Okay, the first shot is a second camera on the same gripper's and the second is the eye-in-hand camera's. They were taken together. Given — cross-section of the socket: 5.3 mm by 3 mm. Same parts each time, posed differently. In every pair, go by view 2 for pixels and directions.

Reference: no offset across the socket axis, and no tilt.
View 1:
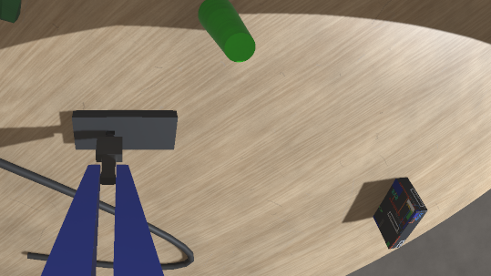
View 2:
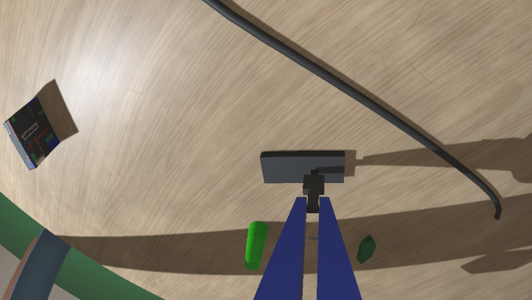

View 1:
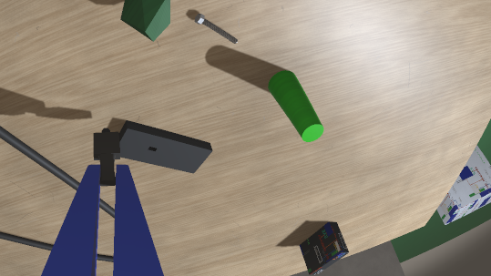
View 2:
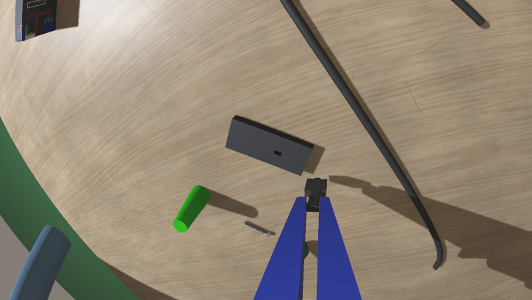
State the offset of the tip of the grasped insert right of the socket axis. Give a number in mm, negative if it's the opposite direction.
33

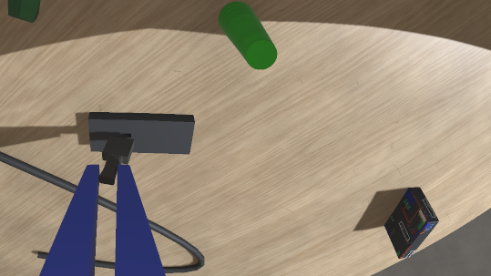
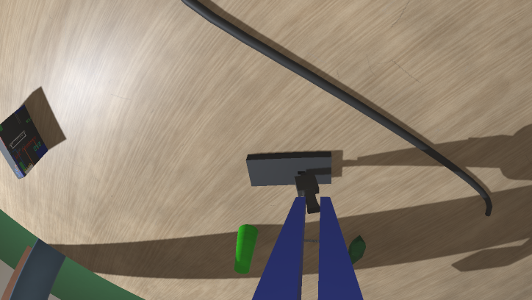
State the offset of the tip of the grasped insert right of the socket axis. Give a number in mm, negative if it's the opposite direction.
1
